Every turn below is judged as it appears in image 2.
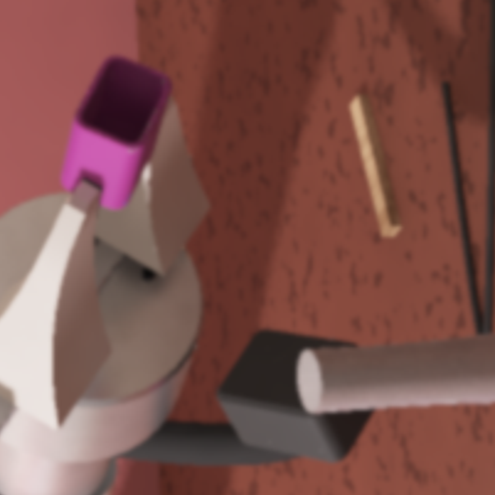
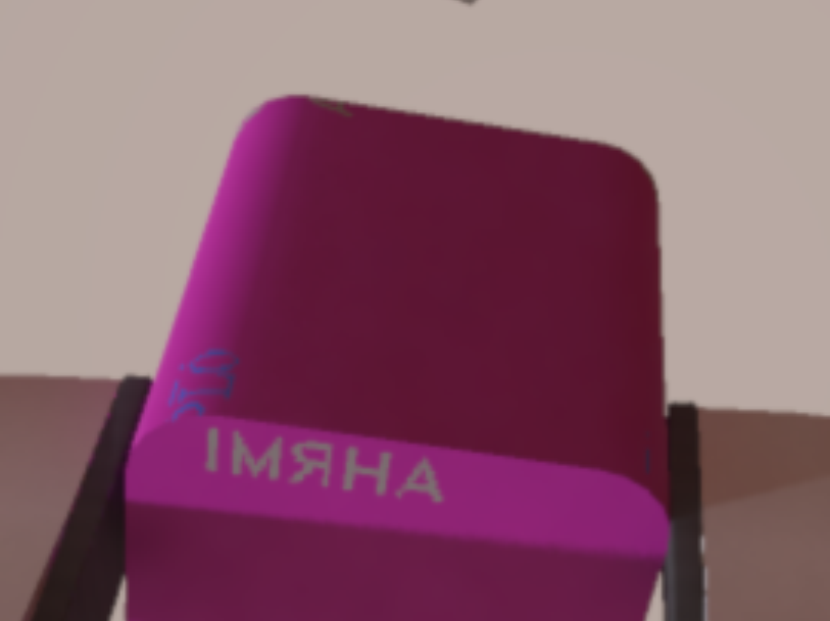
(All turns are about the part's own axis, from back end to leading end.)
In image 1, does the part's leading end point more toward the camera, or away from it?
toward
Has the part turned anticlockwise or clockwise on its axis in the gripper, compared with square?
clockwise
